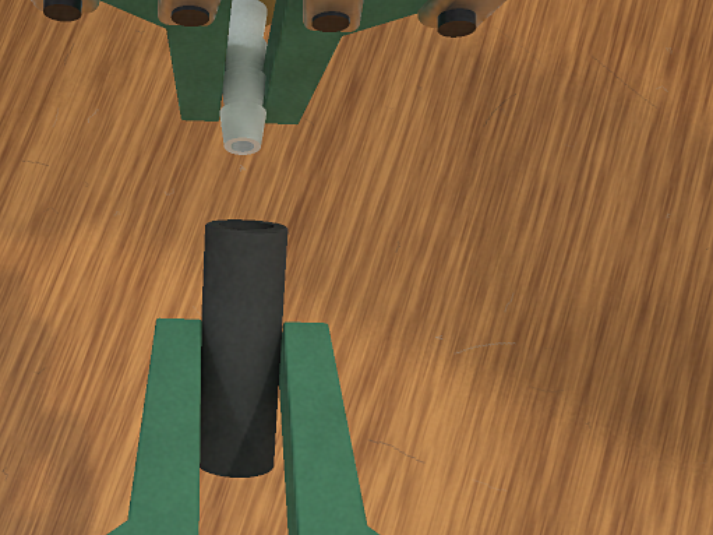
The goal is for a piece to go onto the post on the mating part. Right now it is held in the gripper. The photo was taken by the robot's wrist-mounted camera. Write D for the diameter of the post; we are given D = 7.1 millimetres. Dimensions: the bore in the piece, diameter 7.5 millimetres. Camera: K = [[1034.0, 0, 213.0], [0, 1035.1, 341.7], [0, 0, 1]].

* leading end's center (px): x=246, y=225
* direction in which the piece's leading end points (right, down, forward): [0.04, -0.97, -0.25]

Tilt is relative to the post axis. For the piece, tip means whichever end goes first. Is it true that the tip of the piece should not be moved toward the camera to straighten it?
Yes

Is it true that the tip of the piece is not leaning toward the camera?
No
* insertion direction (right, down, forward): [0.02, -0.96, 0.29]
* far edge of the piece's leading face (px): x=247, y=219
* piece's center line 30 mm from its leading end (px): x=236, y=436

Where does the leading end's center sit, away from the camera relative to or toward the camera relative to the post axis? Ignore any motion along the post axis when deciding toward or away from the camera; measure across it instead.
toward
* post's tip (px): x=242, y=146
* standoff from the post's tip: 18 mm
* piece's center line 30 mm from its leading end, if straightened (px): x=243, y=445
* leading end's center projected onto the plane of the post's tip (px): x=248, y=107
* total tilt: 31.1 degrees
